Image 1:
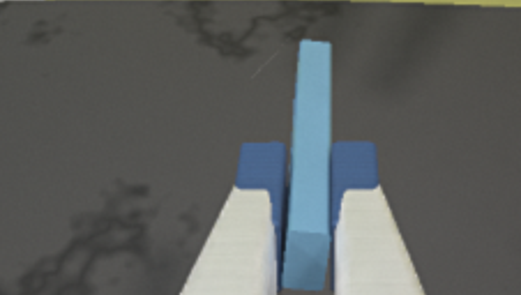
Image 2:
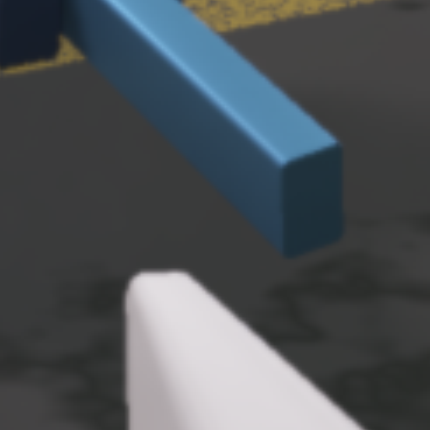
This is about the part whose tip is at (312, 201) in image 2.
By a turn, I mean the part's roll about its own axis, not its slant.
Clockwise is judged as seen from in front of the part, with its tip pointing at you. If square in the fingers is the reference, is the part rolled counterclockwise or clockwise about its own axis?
counterclockwise
